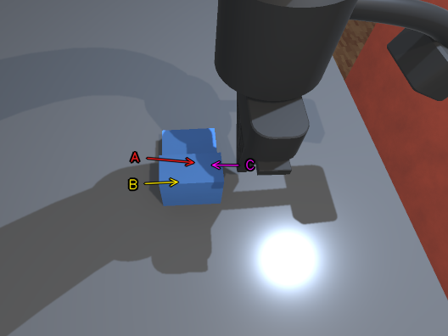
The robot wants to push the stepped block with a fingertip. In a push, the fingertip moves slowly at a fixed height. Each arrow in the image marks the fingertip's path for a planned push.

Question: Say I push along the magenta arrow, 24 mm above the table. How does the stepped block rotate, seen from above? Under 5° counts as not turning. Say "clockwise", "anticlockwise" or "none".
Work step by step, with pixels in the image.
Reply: The push goes from (238, 165) to (212, 165).
In the image, it goes mostly left.
The center of mass is at (190, 169).
The push's line passes through the center of mass.
Pushing left, through the center of mass, slides it with almost no turn.
Answer: none
